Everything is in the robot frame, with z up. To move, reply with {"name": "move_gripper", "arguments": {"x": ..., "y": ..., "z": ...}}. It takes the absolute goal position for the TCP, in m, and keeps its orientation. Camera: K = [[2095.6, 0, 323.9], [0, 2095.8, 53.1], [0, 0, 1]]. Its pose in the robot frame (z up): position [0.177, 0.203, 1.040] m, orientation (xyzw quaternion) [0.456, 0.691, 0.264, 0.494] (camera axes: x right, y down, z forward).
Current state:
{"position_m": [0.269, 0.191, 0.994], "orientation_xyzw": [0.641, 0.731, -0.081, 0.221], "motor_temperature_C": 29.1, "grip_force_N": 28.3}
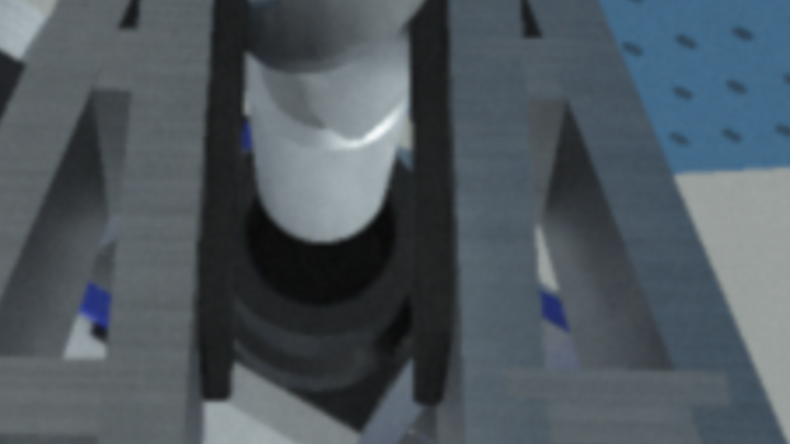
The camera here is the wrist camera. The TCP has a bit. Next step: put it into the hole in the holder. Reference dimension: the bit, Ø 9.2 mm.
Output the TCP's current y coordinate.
0.191
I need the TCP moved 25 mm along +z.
{"name": "move_gripper", "arguments": {"x": 0.269, "y": 0.191, "z": 1.019}}
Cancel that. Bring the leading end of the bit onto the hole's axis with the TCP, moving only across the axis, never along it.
{"name": "move_gripper", "arguments": {"x": 0.269, "y": 0.192, "z": 0.996}}
